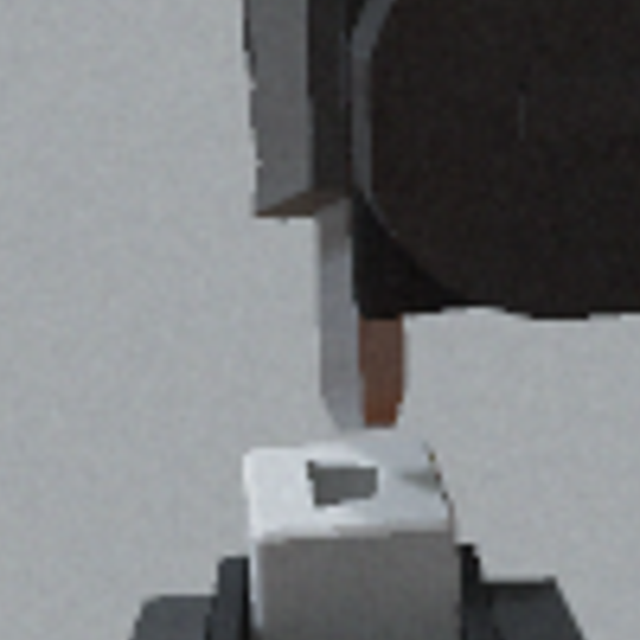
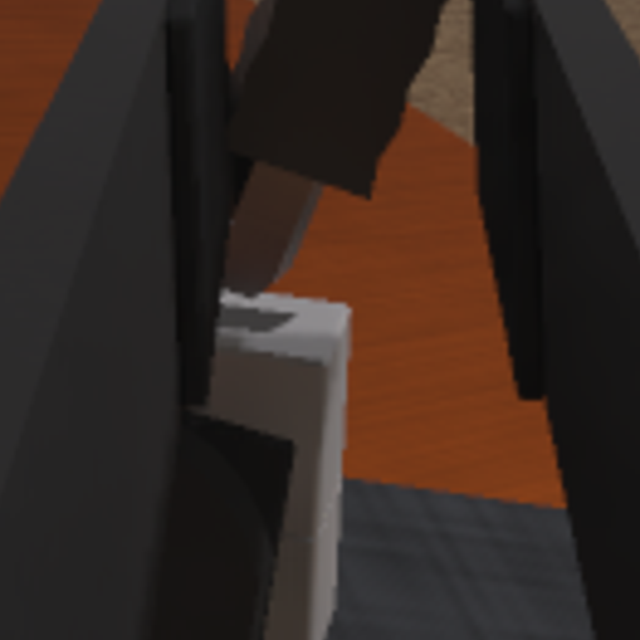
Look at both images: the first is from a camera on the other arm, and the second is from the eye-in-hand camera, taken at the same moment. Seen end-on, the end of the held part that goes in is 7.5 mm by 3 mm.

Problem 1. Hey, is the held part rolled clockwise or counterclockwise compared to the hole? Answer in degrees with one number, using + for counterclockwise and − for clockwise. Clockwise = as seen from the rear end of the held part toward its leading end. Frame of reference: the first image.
14
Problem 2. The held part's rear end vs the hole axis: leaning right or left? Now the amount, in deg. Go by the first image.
1° right
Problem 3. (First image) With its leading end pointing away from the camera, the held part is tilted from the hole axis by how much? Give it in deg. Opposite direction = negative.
-19
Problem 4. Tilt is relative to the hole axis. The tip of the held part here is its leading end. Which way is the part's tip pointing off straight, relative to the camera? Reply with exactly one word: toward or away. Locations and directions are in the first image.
toward
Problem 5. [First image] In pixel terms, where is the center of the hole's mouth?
[345, 482]
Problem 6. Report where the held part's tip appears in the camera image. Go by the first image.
[368, 428]
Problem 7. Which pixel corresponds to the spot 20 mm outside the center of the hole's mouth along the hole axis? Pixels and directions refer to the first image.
[328, 117]
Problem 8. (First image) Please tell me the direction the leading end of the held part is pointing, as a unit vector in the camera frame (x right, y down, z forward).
[0.03, 0.98, -0.18]
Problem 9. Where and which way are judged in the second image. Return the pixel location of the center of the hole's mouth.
[238, 317]
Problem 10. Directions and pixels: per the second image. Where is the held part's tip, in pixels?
[234, 286]
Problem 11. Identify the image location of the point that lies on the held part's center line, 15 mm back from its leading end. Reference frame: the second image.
[306, 109]
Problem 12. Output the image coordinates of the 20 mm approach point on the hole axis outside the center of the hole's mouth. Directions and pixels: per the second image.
[251, 56]
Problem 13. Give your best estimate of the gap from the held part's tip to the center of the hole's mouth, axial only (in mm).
3.0
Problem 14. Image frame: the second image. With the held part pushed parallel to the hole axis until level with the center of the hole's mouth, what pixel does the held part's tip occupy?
[232, 324]
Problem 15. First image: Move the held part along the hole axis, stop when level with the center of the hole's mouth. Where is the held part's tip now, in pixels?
[370, 482]
